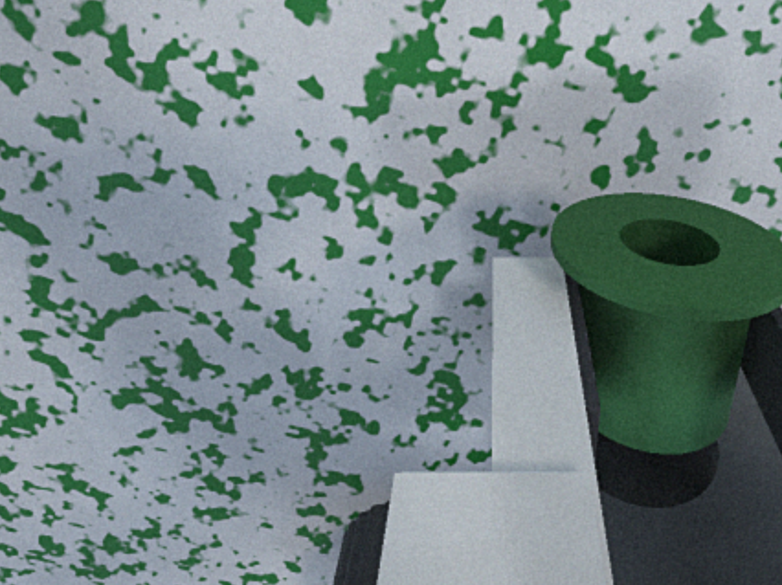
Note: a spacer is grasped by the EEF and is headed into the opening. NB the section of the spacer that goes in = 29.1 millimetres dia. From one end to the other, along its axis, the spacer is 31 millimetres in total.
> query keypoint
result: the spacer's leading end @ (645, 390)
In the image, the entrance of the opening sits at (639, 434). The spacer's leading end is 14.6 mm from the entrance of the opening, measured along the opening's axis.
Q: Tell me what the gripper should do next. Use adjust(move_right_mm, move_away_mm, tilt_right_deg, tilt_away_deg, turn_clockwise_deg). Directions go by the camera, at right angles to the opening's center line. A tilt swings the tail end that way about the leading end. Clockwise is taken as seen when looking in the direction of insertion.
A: adjust(0.1, 2.3, 0, -7, 0)
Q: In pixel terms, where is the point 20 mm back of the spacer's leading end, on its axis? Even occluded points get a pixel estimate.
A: (660, 297)
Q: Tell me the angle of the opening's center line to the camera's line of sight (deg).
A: 40
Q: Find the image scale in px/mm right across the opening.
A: 5.3
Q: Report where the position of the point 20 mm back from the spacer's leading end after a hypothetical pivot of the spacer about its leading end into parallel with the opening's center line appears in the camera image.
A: (658, 305)
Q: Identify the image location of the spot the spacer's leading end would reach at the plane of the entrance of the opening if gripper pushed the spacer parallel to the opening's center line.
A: (637, 444)
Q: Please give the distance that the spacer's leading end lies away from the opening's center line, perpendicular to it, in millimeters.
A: 2.4
